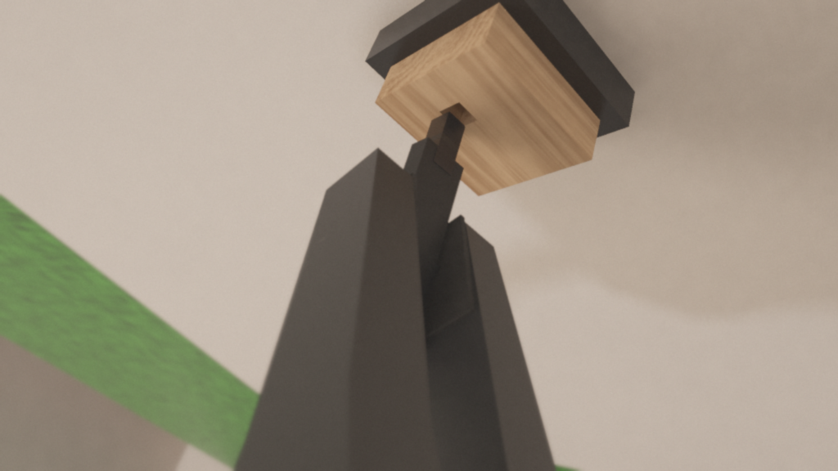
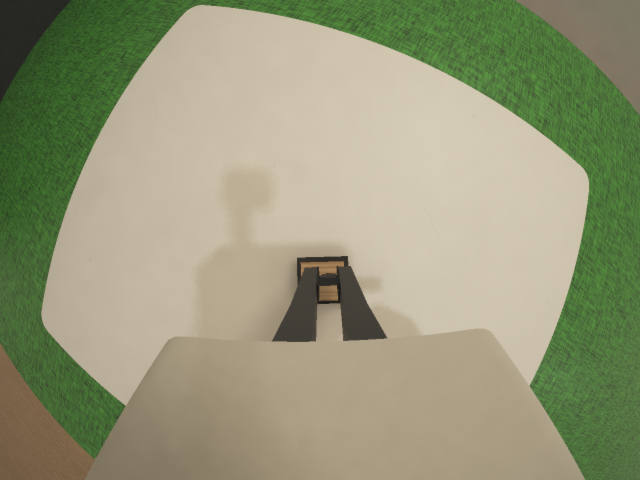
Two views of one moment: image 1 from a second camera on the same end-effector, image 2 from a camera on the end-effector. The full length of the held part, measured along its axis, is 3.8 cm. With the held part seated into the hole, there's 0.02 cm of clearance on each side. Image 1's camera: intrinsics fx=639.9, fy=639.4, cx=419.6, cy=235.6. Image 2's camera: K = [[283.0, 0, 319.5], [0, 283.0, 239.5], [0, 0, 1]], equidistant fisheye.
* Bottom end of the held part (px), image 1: (449, 121)
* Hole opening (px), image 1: (458, 115)
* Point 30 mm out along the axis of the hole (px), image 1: (398, 283)
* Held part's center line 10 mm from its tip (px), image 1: (433, 172)
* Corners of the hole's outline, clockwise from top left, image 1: (439, 111), (459, 102), (477, 120), (457, 129)
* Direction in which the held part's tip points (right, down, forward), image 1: [0.26, -0.83, 0.49]
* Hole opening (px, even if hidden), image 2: (329, 279)
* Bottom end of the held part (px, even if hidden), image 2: (329, 275)
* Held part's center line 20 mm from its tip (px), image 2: (328, 278)
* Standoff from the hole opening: 0 mm
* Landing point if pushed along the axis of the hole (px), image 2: (329, 275)
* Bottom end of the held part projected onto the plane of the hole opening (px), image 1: (449, 120)
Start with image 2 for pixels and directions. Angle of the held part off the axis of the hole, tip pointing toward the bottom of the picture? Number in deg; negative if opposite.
-0.9
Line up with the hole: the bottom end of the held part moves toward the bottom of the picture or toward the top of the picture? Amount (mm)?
2 mm down
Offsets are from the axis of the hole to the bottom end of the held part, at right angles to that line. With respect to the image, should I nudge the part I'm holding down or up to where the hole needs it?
down
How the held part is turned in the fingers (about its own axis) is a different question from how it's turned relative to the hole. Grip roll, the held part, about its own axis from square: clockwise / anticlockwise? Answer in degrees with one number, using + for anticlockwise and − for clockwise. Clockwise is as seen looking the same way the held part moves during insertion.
0.0
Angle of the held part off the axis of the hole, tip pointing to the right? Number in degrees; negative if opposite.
+1.8
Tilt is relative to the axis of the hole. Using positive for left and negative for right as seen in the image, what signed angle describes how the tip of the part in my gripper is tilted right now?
-1.8°
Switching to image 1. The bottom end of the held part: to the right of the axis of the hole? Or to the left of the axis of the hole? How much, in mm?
1 mm left
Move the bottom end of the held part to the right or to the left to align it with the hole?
Right
